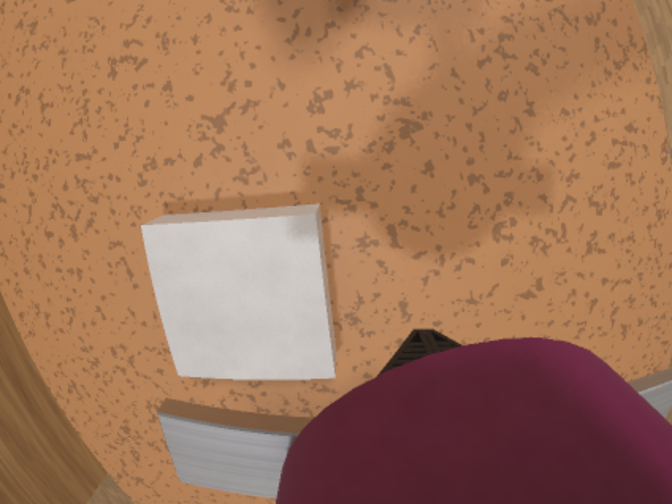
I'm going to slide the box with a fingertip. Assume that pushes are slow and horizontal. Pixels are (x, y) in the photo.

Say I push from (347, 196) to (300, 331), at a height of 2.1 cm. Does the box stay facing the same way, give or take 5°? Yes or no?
No

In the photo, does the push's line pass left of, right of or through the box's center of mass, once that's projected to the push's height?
Right of it

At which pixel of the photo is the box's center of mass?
(242, 297)

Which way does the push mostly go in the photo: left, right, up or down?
down
